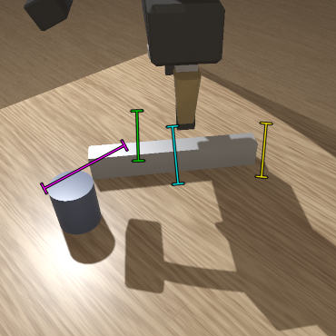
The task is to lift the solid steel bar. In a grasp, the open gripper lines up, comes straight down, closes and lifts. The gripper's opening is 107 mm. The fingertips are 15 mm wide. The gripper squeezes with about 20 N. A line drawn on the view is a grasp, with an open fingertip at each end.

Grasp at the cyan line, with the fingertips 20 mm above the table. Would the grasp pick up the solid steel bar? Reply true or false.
true
